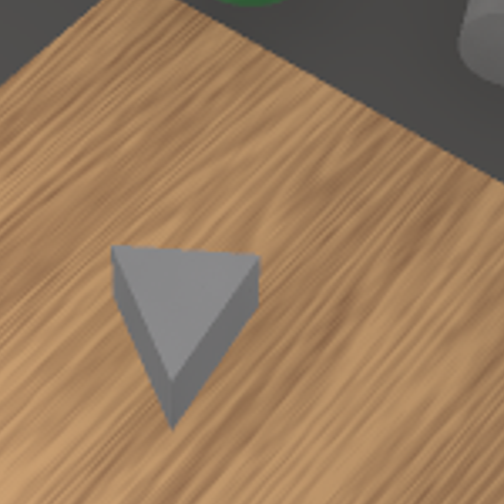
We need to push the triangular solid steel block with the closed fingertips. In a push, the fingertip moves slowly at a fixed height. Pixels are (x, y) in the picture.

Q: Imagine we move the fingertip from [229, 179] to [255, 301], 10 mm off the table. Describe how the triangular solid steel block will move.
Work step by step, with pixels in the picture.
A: In the picture, it goes mostly down.
The center of mass is at [181, 318]. Projected to the push's height, it's at [181, 325].
The push's line passes right of the center of mass.
Pushing down, right of the center of mass, turns it clockwise.
Answer: It slides, and turns clockwise by about 40° (seen from above).
